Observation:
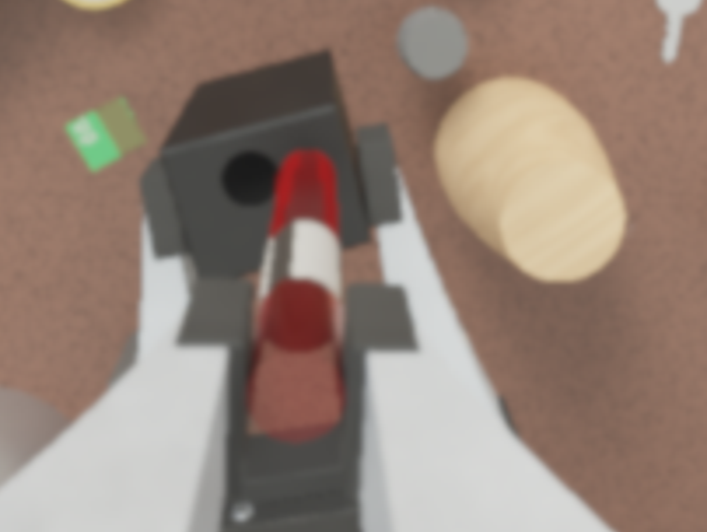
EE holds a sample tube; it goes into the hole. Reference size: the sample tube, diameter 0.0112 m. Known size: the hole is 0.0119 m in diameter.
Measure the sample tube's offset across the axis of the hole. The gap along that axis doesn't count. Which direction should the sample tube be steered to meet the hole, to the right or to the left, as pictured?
It should be steered to the left.
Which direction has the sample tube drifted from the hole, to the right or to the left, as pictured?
It has drifted to the right.
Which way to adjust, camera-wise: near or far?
Far.
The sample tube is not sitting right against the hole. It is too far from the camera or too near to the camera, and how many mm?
Too near to the camera, by 2.6 mm.
